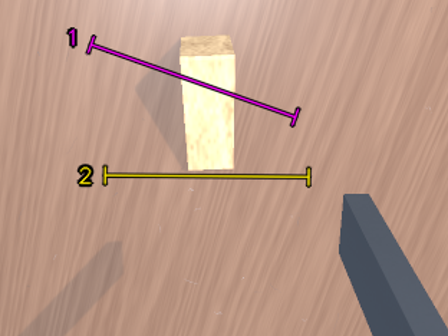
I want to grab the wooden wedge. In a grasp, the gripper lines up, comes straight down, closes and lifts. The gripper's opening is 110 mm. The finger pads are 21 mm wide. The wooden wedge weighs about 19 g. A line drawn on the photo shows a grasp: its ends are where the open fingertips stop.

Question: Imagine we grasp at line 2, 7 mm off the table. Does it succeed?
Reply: No
